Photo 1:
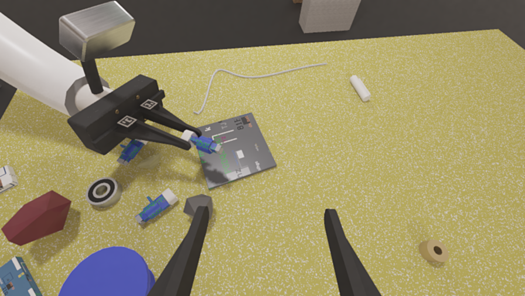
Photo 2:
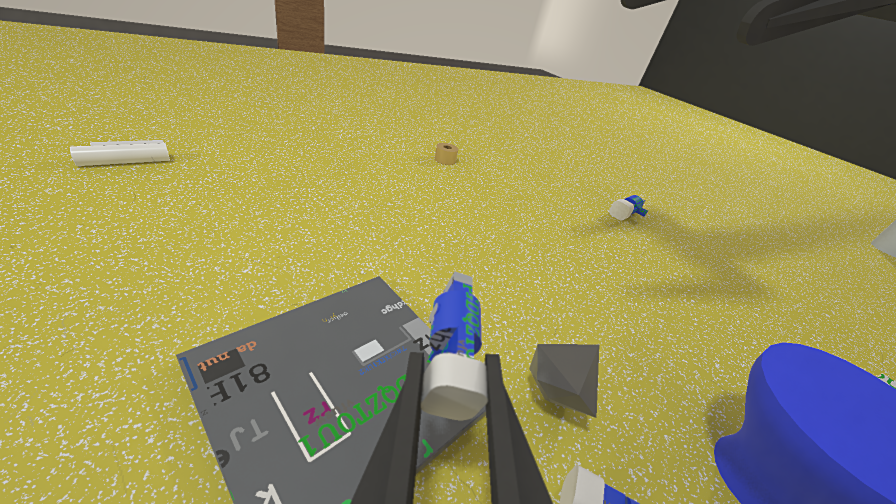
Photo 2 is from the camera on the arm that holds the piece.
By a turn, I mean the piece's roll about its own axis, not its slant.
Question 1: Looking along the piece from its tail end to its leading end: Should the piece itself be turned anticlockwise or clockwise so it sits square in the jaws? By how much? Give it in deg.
Anticlockwise, 21°
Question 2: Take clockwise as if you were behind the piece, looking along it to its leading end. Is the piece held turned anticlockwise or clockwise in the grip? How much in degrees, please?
Clockwise, 21°
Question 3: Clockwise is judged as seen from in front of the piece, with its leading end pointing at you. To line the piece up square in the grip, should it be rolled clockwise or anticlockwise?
Clockwise
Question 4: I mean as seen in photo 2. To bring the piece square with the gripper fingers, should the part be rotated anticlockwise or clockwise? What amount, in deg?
Anticlockwise, 21°
